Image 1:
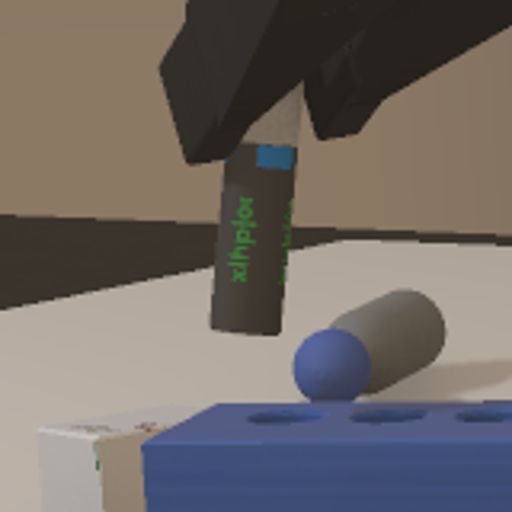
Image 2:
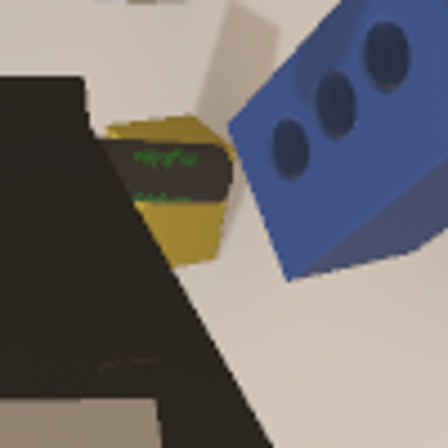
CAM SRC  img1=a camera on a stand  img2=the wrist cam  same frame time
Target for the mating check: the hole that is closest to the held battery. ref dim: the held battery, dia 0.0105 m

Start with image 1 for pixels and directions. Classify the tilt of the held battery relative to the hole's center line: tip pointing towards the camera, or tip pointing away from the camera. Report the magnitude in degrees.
towards, 4°

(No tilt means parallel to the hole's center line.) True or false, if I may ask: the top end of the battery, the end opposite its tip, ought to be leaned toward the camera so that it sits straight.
True

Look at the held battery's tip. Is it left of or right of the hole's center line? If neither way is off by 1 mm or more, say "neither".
left

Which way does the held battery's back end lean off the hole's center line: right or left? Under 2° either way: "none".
right
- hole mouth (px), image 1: [286, 416]
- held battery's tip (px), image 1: [244, 332]
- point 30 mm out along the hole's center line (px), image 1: [273, 213]
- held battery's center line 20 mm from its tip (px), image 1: [257, 196]
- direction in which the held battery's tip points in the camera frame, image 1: [-0.10, 0.99, 0.11]
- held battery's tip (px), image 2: [216, 174]
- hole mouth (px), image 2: [287, 148]
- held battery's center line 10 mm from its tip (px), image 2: [169, 172]
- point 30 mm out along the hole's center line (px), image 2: [140, 169]
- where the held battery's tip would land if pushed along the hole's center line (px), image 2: [275, 165]
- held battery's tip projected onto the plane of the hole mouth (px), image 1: [250, 417]

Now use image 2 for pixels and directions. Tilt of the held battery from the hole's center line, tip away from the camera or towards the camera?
away

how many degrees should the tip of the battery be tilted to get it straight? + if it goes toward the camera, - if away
+4°
